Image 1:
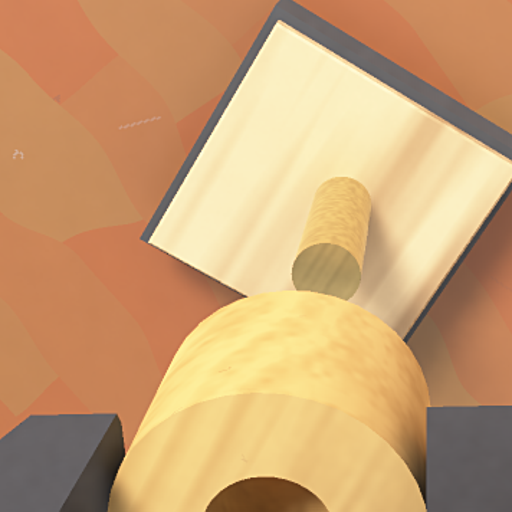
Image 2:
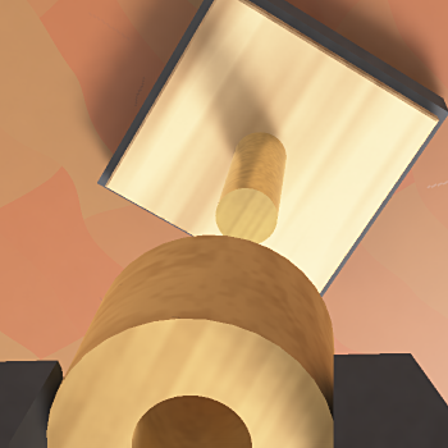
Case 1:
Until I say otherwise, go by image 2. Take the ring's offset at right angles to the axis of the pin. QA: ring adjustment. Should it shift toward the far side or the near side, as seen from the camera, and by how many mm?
Near side, 0.7 mm
